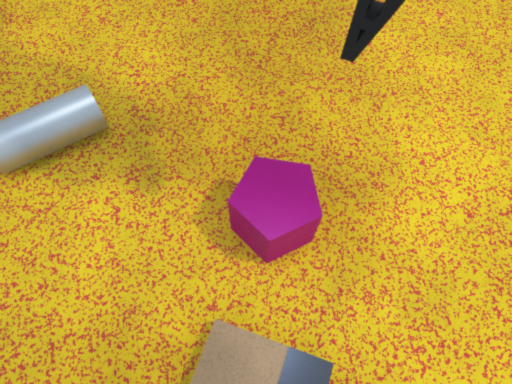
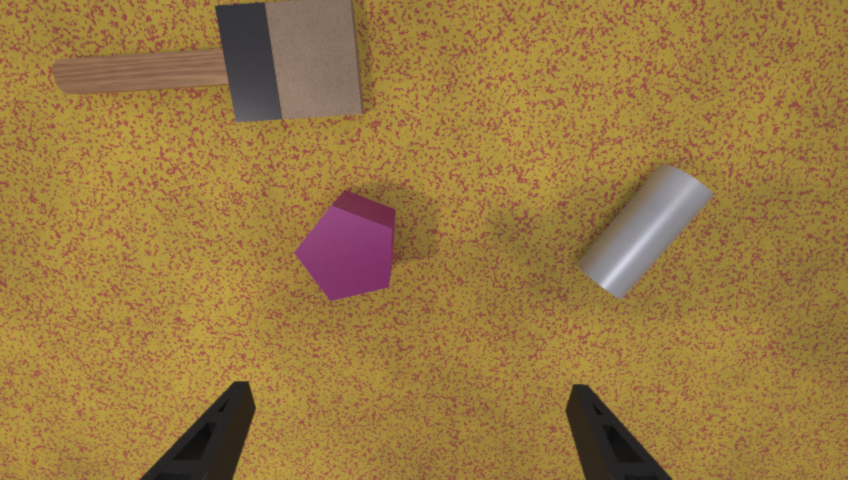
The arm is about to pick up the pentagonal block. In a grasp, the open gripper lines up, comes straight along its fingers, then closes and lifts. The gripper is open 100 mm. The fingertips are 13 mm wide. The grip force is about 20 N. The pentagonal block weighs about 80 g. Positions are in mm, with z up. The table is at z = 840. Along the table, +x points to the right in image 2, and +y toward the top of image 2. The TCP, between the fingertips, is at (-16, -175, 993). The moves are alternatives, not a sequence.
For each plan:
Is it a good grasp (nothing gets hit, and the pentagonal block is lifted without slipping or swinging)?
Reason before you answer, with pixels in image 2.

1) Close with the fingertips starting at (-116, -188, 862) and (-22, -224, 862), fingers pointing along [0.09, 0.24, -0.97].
Open fingertips: (249, 280) and (404, 332)
Their height above the table: 22 mm
Way in: clear.
Between the pads: nothing. They close 10 mm to the side of it.
Answer: No.

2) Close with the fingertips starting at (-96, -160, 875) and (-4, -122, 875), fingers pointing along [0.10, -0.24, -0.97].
Open fingertips: (269, 241) and (436, 173)
Their height above the table: 35 mm
Way in: clear.
The fingers overlap it by 11 mm from their tips.
They meet a corner or a slope.
That's too steep for friction to hold.
Answer: No.

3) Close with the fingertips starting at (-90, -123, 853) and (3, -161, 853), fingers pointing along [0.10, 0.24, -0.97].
Open fingertips: (286, 168) and (444, 231)
Their height above the table: 13 mm
Way in: clear.
The fingers overlap it by 35 mm from their tips.
Width at the pads: 43 mm
Once gripped, the pads press on it about 20° from head-on.
Weight: about 80 g
Center of mass: (353, 243)
The pads can hold that.
Answer: Yes.

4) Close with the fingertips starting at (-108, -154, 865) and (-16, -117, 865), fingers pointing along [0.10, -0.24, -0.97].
Open fingertips: (253, 227) and (413, 160)
Their height above the table: 25 mm
Way in: clear.
The fingers overlap it by 12 mm from their tips.
They only catch its edge, so the first finger pushes it aside.
Answer: No.

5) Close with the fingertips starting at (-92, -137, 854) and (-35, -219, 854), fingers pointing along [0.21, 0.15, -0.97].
Open fingertips: (284, 192) and (384, 318)
Their height above the table: 14 mm
Way in: clear.
The fingers overlap it by 32 mm from their tips.
Width at the pads: 41 mm
Once gripped, the pads press on it about 20° from head-on.
Weight: about 80 g
Center of mass: (353, 243)
The pads can hold that.
Answer: Yes.

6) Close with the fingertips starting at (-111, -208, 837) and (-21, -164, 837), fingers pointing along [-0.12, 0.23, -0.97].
Open fingertips: (273, 293) and (405, 228)
Their height above the table: -3 mm
Way in: a finger hits the table at (273, 306).
Answer: No.

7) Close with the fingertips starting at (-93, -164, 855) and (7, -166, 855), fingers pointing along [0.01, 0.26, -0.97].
Open fingertips: (285, 237) and (451, 240)
Their height above the table: 15 mm
Way in: clear.
The fingers overlap it by 33 mm from their tips.
Width at the pads: 52 mm
Once gripped, the pads press on it head-on.
Weight: about 80 g
Center of mass: (353, 243)
The pads can hold that.
Answer: Yes.

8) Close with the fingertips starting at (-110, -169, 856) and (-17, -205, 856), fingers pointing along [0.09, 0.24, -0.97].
Open fingertips: (258, 246) and (412, 300)
Their height above the table: 16 mm
Way in: clear.
The fingers overlap it by 29 mm from their tips.
They meet a corner or a slope.
That's too steep for friction to hold.
Answer: No.
